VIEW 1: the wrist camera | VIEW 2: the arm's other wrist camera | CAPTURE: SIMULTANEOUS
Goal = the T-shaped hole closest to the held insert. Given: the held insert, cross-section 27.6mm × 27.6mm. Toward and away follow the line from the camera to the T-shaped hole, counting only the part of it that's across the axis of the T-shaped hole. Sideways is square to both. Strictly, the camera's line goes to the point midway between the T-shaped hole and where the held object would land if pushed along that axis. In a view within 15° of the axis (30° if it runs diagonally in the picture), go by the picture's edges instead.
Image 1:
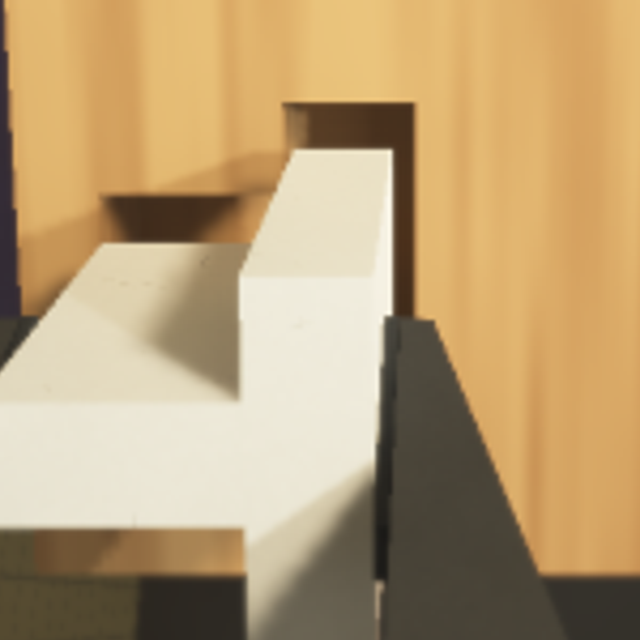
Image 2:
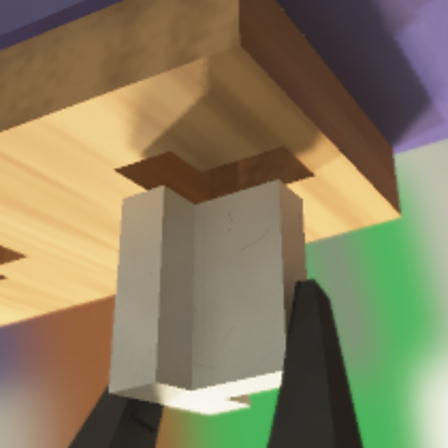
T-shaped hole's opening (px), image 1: (258, 256)
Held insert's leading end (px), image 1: (248, 289)
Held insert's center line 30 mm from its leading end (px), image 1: (192, 428)
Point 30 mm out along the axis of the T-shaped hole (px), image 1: (209, 379)
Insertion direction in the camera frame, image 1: [0.00, -0.17, 0.99]
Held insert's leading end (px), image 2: (229, 207)
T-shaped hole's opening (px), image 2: (231, 182)
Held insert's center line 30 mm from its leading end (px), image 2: (230, 356)
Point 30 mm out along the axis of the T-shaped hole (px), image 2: (232, 324)
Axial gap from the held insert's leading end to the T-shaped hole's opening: 6.3 mm
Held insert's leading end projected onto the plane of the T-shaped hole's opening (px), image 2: (229, 180)
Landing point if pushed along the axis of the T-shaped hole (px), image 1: (257, 267)
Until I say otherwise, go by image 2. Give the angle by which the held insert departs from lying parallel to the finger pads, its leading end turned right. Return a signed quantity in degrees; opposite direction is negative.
0
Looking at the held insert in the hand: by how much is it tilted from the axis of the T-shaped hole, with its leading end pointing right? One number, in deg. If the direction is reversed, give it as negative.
0
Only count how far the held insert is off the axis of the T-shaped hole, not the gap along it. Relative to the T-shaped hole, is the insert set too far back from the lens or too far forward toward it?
Too far forward toward the lens, 1.0 mm.
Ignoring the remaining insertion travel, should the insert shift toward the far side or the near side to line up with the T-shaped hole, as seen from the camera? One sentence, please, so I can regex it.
It should shift toward the far side.
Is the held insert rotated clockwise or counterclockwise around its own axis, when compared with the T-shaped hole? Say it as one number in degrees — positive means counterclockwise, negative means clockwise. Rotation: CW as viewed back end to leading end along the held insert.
0
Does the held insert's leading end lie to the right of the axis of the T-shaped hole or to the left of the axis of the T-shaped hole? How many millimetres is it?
Left, 0.5 mm
